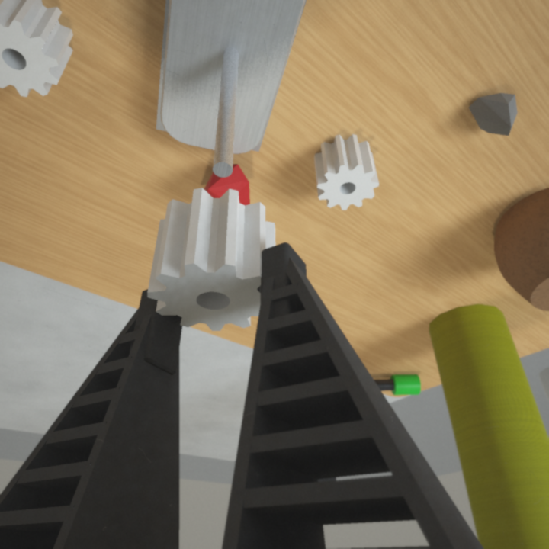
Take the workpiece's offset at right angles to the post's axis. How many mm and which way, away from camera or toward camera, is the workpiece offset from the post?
0.6 mm toward the camera.
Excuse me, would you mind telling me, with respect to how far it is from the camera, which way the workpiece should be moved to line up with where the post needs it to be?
Farther from the camera
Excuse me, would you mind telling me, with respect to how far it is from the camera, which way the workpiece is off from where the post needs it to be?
Too near the camera
